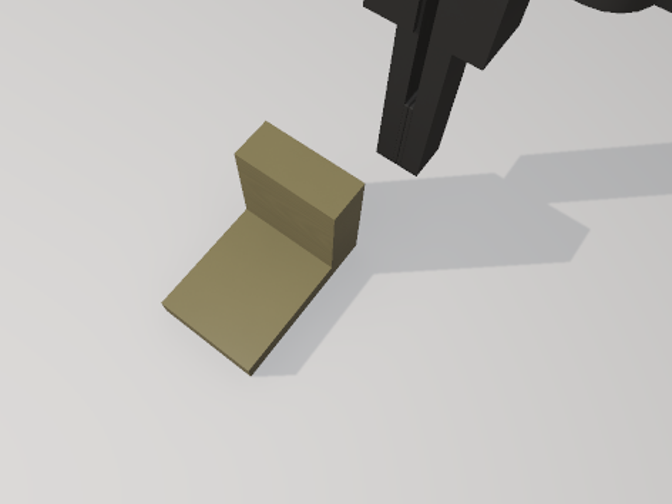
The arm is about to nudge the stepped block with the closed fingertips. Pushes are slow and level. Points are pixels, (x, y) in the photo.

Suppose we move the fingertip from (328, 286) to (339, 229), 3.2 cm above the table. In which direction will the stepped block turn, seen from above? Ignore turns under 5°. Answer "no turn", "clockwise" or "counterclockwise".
counterclockwise
